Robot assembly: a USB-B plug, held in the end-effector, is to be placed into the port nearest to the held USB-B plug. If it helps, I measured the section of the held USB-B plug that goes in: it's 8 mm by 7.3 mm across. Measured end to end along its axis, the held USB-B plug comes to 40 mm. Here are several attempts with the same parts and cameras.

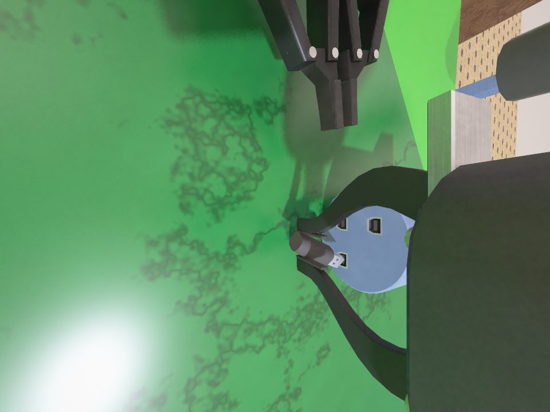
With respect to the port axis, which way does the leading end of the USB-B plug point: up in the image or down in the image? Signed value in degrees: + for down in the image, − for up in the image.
22

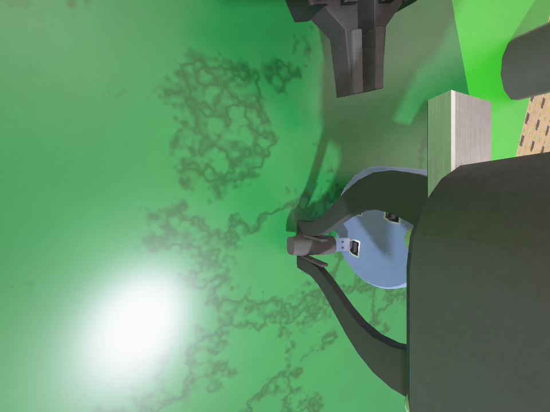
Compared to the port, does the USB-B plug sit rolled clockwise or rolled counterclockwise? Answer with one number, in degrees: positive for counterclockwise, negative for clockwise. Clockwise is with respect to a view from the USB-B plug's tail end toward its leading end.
10
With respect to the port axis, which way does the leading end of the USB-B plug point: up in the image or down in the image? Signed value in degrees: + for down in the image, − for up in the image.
2

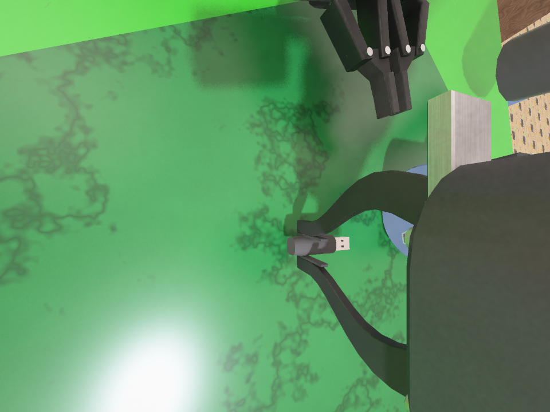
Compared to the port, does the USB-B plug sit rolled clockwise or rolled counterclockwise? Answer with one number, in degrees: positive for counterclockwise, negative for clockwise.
-2
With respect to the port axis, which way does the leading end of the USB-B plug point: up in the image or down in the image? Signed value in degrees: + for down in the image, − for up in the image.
1

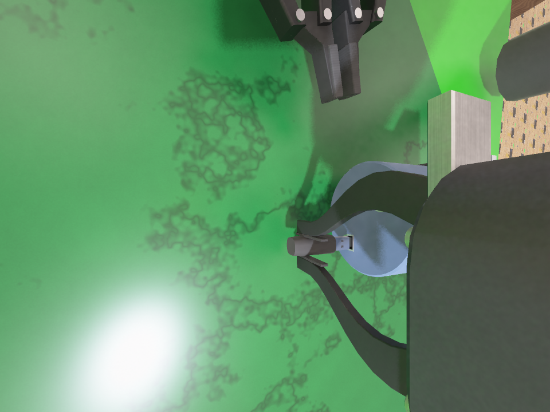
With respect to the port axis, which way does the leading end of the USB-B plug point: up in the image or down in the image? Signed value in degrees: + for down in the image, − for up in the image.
0

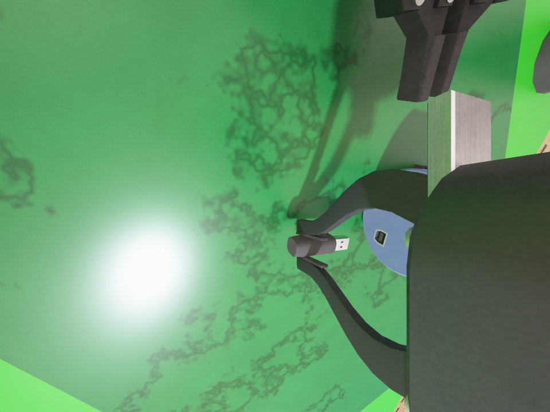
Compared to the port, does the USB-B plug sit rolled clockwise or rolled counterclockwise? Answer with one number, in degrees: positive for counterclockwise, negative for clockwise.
1
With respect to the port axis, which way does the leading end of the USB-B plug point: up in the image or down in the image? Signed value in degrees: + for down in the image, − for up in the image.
-1

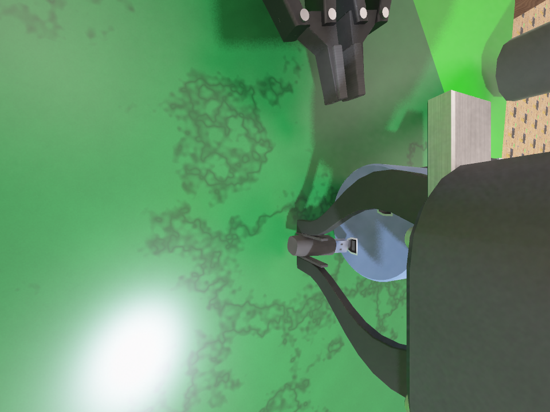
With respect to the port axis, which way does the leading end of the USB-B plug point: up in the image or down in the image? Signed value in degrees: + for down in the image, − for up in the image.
2
